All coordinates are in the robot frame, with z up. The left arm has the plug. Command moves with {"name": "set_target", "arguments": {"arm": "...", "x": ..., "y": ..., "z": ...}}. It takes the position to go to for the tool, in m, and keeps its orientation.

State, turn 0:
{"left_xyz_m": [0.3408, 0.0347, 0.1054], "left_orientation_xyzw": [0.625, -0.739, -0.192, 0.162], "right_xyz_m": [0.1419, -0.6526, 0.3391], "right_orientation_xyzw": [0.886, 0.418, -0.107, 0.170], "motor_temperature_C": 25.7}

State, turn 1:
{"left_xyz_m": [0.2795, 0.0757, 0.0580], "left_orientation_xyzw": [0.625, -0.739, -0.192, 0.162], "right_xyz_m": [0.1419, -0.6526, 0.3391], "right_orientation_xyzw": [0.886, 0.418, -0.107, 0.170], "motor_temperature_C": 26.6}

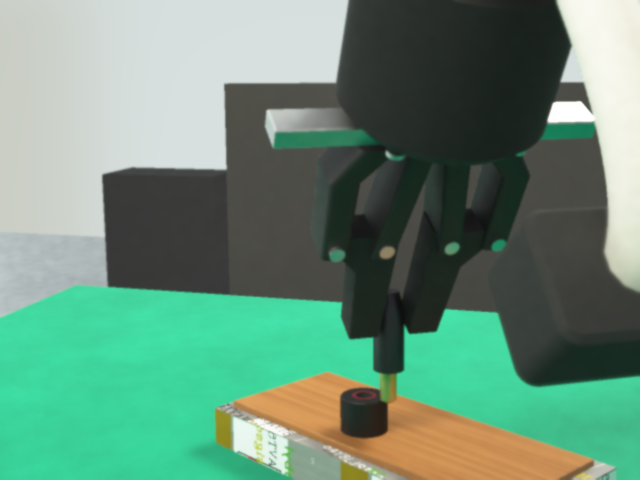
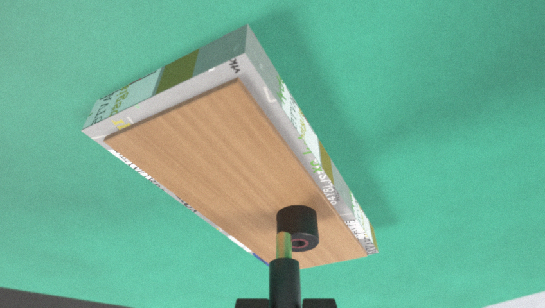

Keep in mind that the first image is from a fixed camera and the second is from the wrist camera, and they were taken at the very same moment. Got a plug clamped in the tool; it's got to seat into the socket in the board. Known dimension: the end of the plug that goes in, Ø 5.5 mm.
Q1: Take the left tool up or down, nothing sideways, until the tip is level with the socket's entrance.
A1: {"name": "set_target", "arguments": {"arm": "left", "x": 0.2795, "y": 0.0757, "z": 0.0579}}
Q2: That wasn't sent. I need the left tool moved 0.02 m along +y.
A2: {"name": "set_target", "arguments": {"arm": "left", "x": 0.2795, "y": 0.0957, "z": 0.0580}}
